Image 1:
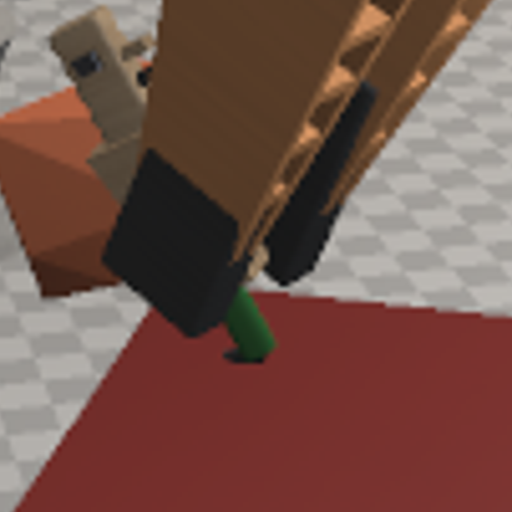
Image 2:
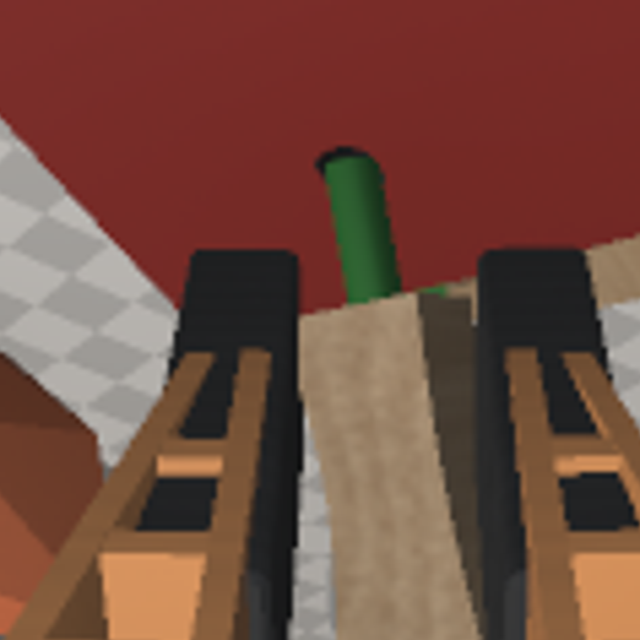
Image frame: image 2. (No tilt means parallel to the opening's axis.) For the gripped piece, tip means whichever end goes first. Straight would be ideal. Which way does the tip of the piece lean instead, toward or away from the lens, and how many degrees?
Toward the lens, 28°

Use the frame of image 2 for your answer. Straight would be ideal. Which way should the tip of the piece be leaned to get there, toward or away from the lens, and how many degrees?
Away from the lens, 28°

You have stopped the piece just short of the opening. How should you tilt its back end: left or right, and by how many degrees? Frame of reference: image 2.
Left, 11°

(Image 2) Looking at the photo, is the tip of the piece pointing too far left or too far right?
It's pointing too far left.

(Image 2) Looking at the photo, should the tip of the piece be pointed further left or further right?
It should be pointed further right.

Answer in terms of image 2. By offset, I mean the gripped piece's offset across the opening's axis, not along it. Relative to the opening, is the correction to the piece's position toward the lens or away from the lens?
Away from the lens
